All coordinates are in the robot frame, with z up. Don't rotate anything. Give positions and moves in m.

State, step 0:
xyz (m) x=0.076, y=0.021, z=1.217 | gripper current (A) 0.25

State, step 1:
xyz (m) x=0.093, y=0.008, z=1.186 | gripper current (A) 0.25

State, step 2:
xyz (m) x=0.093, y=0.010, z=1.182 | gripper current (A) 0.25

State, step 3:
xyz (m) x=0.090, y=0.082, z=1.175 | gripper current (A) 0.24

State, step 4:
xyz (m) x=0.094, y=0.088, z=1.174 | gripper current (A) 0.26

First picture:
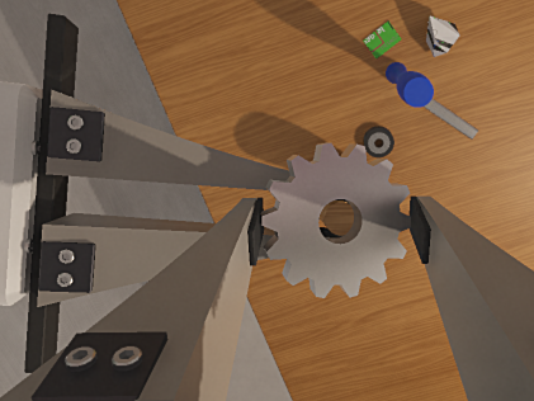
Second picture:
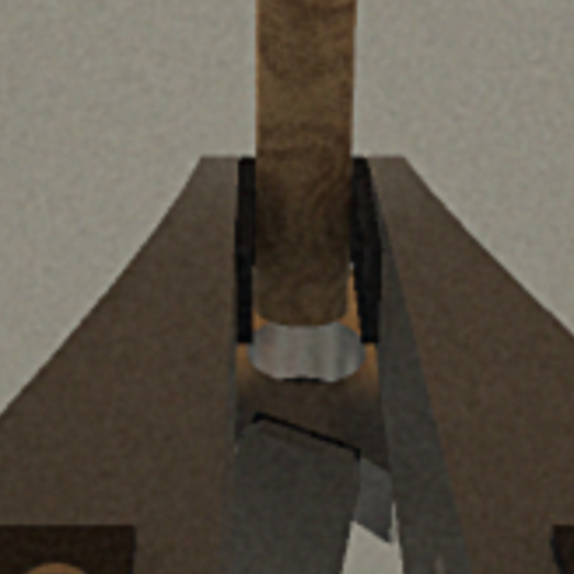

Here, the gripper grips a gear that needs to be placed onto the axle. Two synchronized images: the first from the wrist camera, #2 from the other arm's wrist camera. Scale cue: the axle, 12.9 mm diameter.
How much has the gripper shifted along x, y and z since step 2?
x=0.001, y=0.078, z=-0.008
